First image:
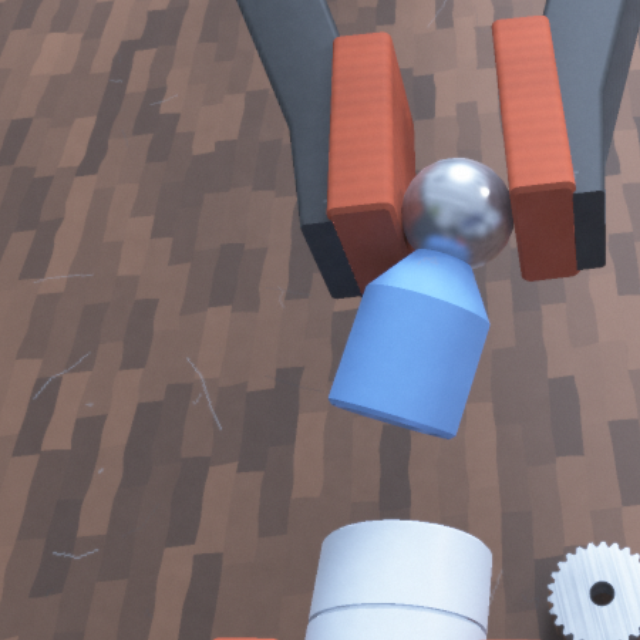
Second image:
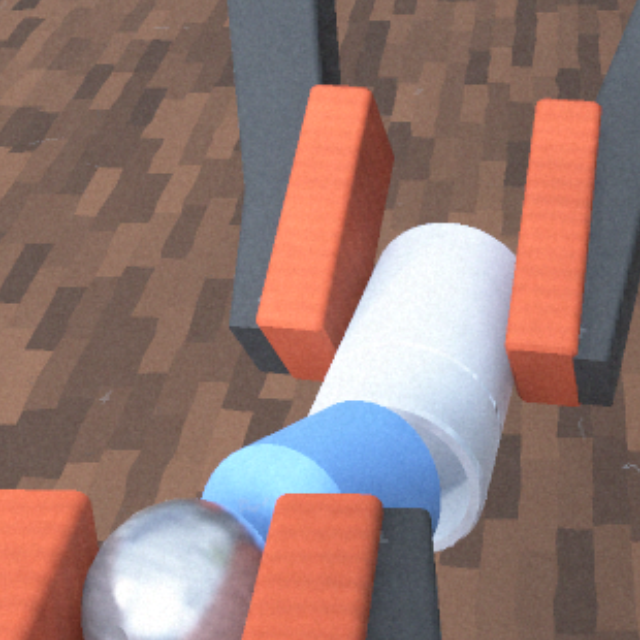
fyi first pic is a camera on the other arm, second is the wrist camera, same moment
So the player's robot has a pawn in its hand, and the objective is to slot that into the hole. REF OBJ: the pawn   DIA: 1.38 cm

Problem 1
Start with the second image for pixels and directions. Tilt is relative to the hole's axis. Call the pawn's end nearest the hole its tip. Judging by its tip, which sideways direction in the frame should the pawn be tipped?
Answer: Left
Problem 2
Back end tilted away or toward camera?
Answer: toward
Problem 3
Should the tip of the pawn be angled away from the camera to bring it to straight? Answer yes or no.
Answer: no
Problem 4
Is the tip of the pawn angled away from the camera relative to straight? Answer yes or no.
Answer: yes
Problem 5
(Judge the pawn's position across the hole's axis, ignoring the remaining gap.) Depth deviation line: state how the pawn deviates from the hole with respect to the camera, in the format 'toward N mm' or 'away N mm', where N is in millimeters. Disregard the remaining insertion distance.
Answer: toward 9.2 mm
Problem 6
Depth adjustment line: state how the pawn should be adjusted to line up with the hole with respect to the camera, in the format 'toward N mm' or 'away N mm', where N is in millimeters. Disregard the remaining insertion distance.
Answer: away 9.2 mm
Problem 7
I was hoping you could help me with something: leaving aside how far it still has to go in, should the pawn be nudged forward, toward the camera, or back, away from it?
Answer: back
